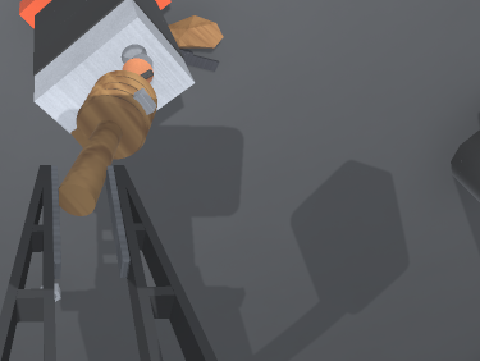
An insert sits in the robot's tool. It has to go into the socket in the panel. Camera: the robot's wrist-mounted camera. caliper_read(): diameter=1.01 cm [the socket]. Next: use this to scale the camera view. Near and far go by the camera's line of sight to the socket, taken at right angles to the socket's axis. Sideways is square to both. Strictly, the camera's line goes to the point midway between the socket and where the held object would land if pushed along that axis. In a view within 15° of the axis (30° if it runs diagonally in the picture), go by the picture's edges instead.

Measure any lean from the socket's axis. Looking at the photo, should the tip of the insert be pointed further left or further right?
It should be pointed further left.
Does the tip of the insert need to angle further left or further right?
Further left
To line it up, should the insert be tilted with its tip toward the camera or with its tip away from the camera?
Tilt it 8° with its tip toward the camera.
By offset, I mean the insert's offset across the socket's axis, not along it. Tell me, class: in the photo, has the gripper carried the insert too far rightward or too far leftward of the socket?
It has carried it too far rightward.
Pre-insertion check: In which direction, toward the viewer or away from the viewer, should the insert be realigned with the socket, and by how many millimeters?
Toward the viewer, 3 mm
